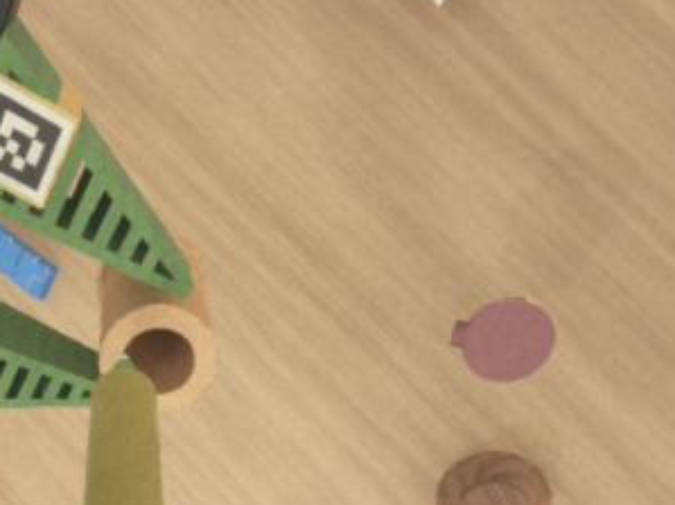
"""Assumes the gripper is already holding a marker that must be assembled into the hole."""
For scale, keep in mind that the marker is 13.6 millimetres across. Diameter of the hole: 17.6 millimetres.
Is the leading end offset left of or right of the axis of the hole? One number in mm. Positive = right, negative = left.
-8
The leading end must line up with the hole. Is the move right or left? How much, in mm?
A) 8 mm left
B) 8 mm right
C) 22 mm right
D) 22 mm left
B
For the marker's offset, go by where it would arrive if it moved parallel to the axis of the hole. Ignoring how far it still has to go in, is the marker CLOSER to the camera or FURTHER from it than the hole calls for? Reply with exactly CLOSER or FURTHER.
CLOSER
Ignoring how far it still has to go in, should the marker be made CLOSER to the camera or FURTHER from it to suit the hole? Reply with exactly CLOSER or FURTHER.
FURTHER
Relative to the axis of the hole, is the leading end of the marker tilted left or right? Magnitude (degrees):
0°
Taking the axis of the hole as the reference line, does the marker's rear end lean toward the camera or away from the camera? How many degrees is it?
0°
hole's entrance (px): [158, 362]
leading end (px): [123, 357]
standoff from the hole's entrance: 3 mm
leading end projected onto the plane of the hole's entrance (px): [123, 350]
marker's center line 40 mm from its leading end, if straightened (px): [125, 465]
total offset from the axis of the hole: 9 mm
